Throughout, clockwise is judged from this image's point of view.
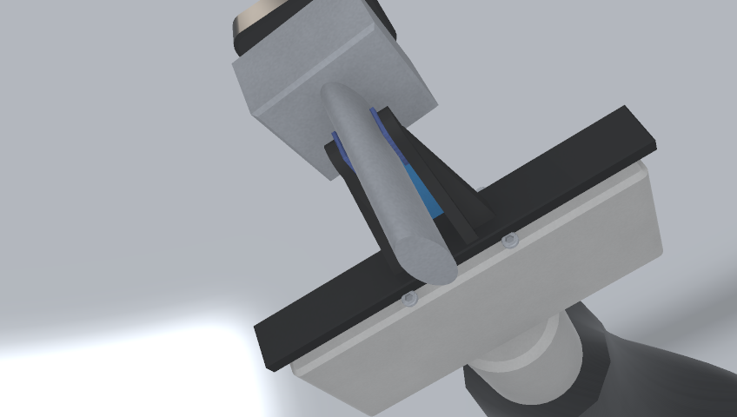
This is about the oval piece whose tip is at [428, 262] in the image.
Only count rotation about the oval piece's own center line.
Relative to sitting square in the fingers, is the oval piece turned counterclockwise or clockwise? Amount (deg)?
5° counterclockwise

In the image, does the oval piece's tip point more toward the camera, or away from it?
toward

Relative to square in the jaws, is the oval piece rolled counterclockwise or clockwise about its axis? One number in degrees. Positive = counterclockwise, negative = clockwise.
5
